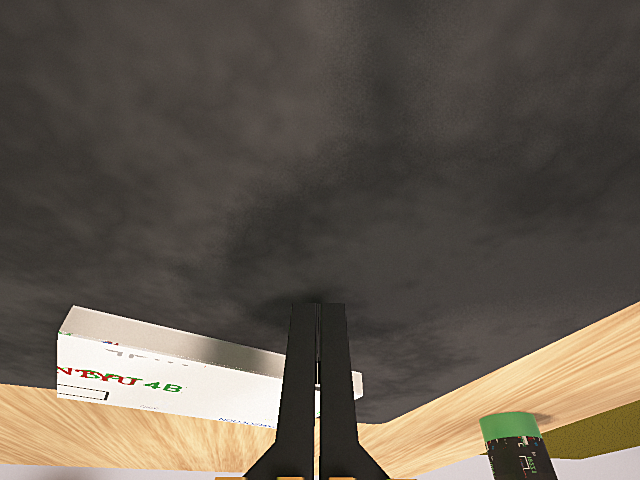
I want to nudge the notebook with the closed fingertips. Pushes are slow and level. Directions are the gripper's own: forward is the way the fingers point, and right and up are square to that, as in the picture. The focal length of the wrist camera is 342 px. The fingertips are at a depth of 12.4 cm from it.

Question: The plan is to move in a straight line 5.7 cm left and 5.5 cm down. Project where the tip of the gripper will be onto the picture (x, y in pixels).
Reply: (201, 371)

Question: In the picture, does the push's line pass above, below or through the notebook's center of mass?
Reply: Above it

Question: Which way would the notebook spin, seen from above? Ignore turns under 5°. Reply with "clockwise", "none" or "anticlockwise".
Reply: anticlockwise
